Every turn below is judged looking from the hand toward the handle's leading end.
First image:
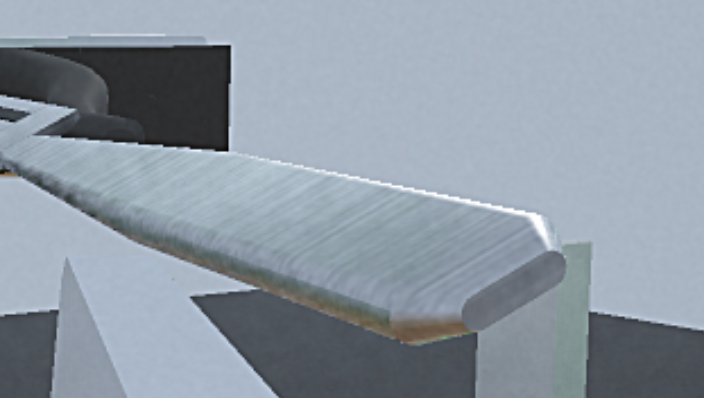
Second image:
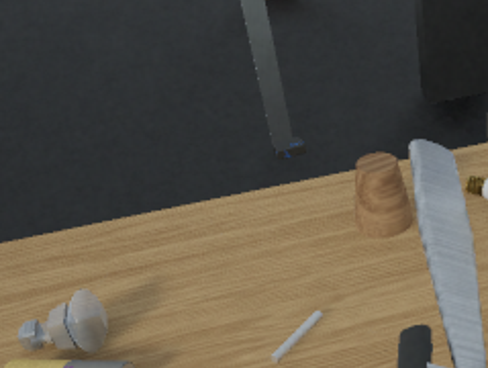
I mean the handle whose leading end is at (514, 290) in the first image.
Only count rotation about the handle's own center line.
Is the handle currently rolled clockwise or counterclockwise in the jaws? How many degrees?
clockwise, 26.6°
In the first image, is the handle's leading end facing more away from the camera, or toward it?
toward
